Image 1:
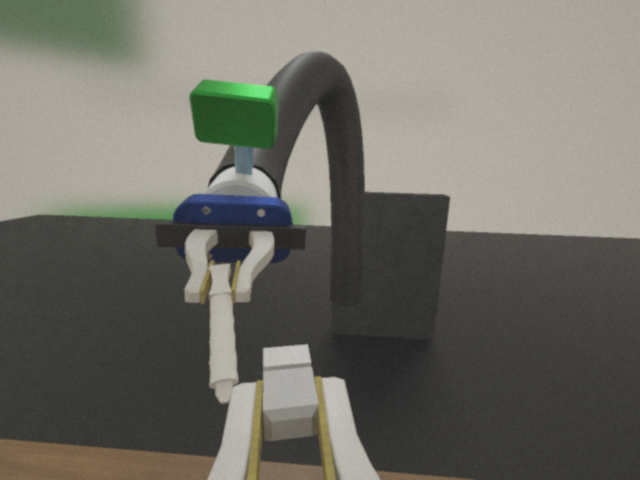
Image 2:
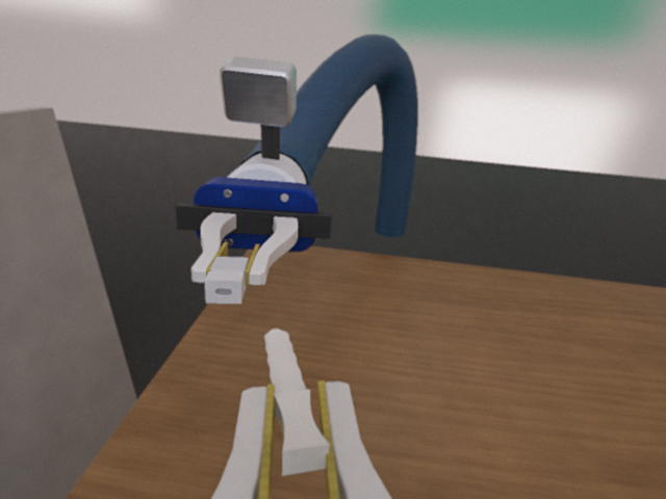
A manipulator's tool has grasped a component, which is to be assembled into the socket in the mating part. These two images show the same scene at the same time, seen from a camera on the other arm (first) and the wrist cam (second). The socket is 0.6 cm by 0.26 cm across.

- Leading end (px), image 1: (224, 402)
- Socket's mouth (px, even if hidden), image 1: (286, 359)
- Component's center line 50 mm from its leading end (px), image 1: (221, 295)
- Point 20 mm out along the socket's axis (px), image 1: (283, 321)
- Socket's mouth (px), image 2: (223, 292)
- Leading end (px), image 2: (275, 329)
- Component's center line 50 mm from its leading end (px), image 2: (292, 404)
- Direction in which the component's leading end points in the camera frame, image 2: [-0.25, -0.16, 0.95]
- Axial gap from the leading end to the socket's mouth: 1.5 mm
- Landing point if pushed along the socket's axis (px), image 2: (275, 327)
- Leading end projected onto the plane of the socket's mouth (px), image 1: (224, 406)

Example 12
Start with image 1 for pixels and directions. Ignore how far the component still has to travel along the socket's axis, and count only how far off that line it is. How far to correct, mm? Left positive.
-18.1 mm

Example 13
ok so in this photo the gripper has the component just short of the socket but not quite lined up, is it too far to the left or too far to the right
too far to the left

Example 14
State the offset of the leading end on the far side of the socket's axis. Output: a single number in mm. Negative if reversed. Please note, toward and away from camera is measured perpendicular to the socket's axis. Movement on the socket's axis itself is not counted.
17.2

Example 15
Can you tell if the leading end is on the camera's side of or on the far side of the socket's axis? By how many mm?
Far side, 17.2 mm

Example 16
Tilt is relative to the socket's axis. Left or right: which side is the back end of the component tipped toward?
Left

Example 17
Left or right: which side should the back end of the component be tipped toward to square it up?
Right

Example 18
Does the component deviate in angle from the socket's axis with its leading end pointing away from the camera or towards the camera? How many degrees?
Away, 12°
